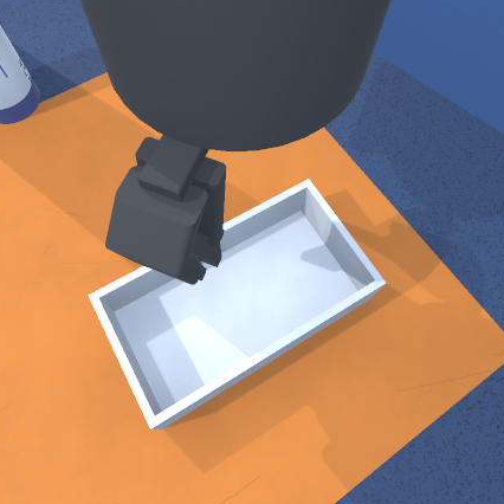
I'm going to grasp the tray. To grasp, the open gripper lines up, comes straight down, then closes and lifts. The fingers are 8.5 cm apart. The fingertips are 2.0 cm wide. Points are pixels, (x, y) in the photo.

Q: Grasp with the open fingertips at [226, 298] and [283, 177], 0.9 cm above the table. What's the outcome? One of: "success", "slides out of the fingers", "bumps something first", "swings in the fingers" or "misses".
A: success
